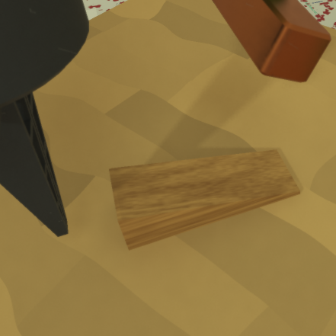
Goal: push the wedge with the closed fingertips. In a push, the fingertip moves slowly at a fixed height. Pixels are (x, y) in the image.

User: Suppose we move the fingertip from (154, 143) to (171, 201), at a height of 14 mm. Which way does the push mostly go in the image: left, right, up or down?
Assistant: down

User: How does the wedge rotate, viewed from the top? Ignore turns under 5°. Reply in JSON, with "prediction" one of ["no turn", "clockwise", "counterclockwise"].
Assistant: {"prediction": "counterclockwise"}
